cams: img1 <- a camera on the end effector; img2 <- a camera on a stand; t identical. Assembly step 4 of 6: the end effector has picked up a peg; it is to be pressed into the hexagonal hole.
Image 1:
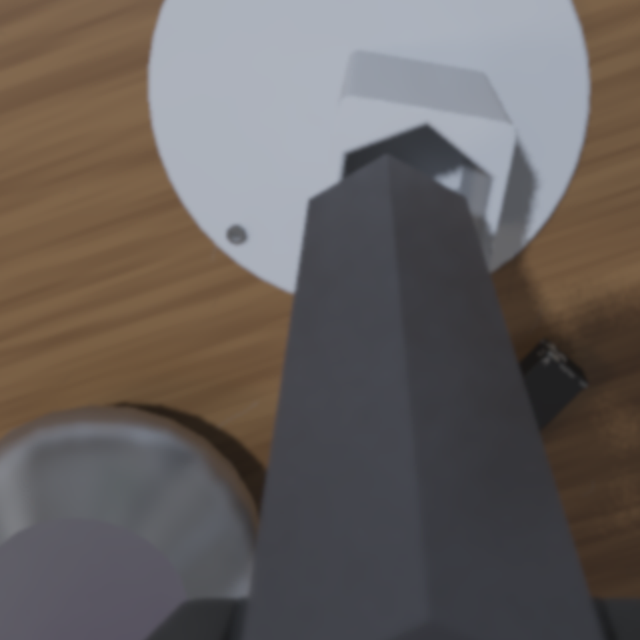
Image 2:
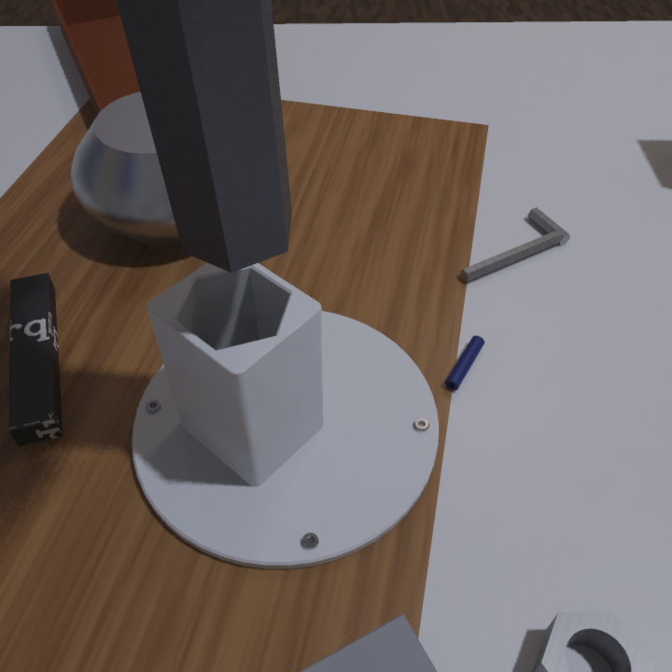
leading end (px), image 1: [387, 241]
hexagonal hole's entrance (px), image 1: [412, 208]
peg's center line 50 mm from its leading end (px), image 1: [395, 339]
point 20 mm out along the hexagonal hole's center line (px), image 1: [414, 233]
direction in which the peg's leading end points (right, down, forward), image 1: [-0.05, -0.41, 0.91]
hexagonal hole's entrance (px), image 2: [233, 305]
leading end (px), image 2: [238, 231]
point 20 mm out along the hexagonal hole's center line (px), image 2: [227, 263]
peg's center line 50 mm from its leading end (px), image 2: [213, 88]
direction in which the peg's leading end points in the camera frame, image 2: [0.03, 0.66, 0.75]
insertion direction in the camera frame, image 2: [0.00, 0.66, 0.75]
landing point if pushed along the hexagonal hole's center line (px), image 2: [247, 296]
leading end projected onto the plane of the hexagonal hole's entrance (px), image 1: [387, 202]
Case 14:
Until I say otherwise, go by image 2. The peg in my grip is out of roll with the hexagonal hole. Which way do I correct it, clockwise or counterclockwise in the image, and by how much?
Clockwise, by 10°.
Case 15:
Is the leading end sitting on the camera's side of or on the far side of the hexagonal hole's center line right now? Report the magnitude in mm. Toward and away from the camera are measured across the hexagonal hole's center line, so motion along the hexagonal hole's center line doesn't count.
far side, 3.4 mm
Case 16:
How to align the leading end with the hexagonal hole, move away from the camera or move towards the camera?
towards
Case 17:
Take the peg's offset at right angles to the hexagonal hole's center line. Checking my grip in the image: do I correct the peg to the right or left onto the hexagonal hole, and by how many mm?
Left, 5.2 mm
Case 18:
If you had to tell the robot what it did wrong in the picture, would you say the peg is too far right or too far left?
I'd say it's too far right.
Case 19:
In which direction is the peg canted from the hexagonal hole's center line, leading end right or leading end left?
right
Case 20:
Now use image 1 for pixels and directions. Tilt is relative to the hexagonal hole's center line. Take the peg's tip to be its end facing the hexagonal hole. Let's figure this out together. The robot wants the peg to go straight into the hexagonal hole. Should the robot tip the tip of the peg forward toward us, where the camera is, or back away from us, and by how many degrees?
Back away from us, 2 degrees.
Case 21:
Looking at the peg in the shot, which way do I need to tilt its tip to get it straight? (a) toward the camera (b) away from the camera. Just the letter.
b
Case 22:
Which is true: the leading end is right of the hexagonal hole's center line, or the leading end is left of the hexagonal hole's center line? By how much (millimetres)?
left, 5.9 mm
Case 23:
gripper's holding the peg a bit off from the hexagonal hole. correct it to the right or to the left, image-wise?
to the right
